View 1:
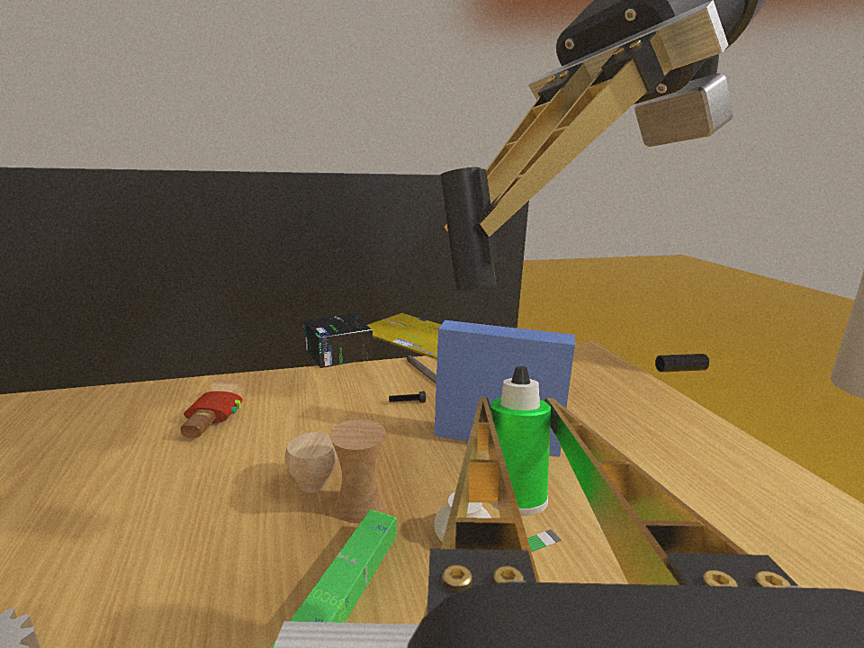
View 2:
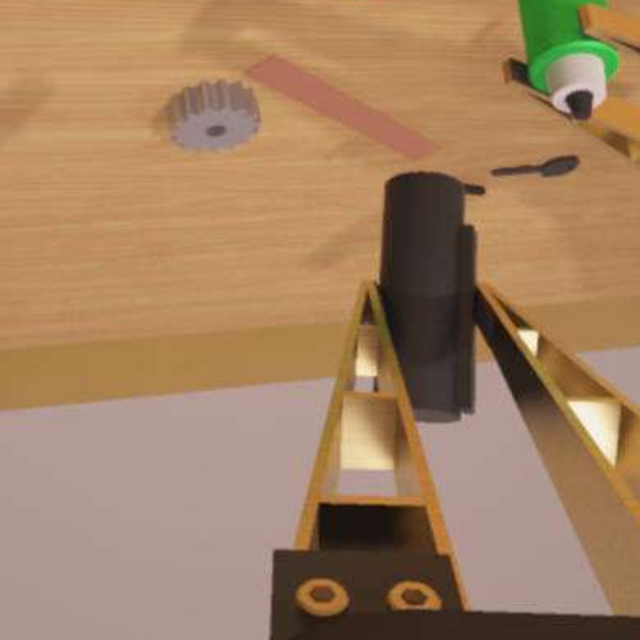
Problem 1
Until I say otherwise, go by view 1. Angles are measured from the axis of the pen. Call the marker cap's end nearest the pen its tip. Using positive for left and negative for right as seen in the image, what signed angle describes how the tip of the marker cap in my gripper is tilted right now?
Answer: -9°
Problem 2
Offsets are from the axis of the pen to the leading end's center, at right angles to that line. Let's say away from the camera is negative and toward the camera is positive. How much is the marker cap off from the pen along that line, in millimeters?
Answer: -36.2 mm
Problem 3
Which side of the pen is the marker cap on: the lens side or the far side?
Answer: the far side
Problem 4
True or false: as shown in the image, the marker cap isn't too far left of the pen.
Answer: False
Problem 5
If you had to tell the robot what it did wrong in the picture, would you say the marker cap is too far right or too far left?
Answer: I'd say it's too far left.
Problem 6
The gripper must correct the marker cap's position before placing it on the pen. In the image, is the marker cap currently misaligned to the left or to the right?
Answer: To the left
